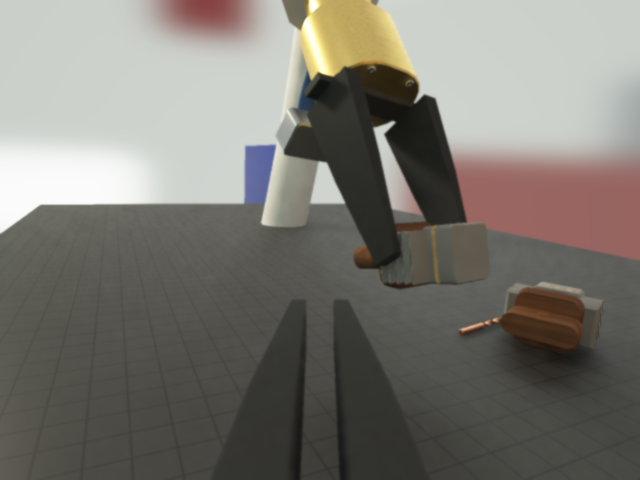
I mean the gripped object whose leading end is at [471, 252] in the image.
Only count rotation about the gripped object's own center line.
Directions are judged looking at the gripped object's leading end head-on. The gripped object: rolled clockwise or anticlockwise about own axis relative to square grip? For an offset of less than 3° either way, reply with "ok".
Anticlockwise
